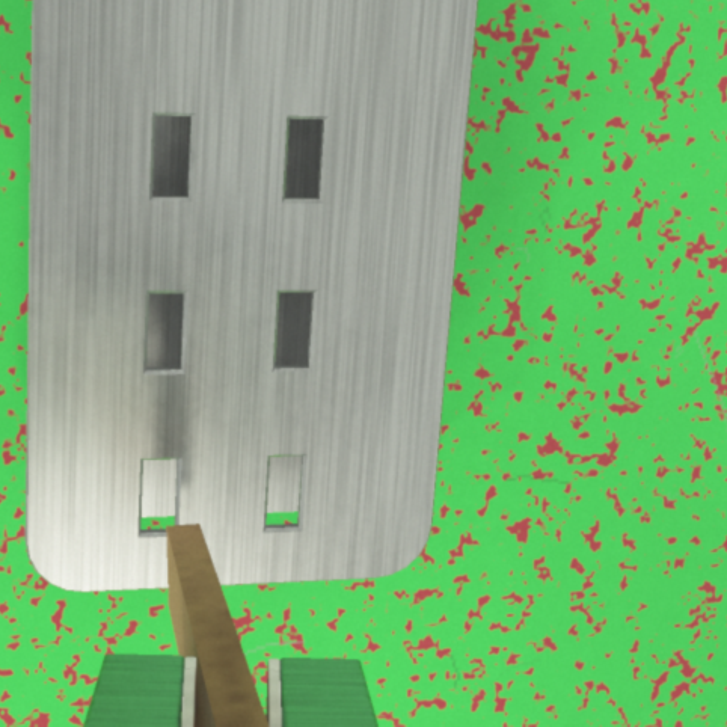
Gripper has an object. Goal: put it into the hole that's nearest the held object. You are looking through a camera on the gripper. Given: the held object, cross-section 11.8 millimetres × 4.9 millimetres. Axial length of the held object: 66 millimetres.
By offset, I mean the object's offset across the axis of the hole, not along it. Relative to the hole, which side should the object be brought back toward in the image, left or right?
Left
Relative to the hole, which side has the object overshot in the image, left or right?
Right
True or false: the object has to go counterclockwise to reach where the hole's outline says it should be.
False.
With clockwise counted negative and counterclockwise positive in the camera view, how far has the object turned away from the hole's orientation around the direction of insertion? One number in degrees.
+2.8°
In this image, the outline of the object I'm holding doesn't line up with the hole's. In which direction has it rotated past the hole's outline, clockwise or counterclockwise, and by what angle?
Counterclockwise, 2.8°.
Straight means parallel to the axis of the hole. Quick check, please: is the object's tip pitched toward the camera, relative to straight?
No
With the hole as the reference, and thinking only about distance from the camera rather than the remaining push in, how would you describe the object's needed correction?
Closer to the camera
